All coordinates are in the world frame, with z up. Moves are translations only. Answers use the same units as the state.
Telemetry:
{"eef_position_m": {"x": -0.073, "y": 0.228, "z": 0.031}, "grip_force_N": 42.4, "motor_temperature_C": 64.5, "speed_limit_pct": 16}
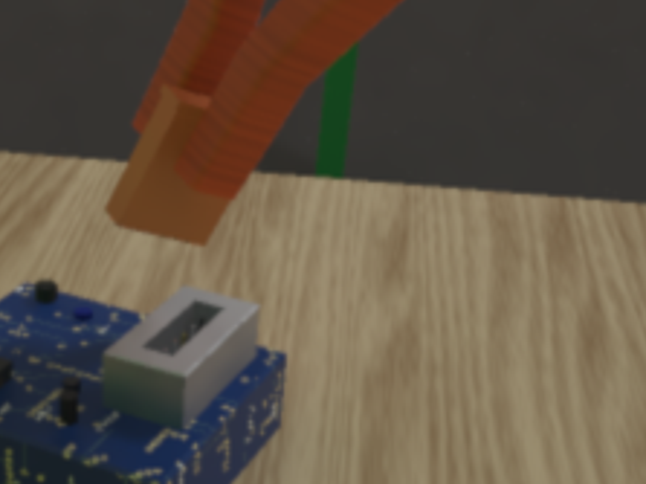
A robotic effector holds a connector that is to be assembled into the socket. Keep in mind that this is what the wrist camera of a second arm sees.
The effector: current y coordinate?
0.228 m
